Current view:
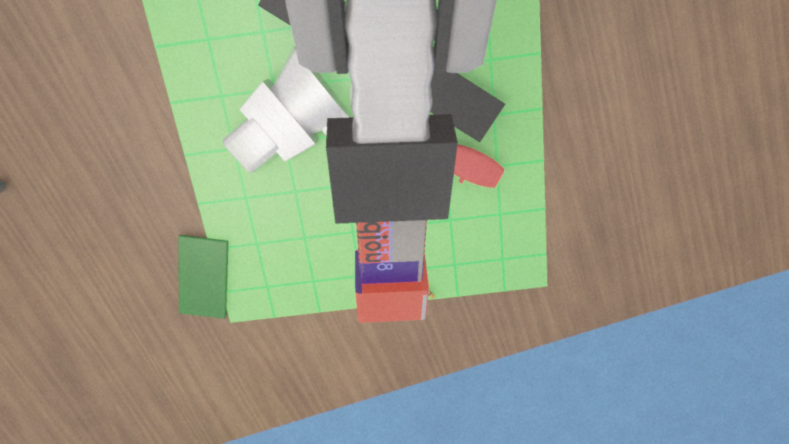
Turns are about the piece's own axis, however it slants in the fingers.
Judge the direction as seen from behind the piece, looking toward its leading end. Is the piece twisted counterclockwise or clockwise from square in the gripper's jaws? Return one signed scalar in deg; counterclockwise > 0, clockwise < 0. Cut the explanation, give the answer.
3
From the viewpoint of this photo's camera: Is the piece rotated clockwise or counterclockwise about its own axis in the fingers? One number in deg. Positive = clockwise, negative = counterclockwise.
-3
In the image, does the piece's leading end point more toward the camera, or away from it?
Away
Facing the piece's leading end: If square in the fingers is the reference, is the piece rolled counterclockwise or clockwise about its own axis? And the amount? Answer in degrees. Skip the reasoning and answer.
Clockwise, 3°
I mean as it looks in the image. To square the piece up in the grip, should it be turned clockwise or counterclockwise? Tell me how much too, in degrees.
Clockwise, 3°
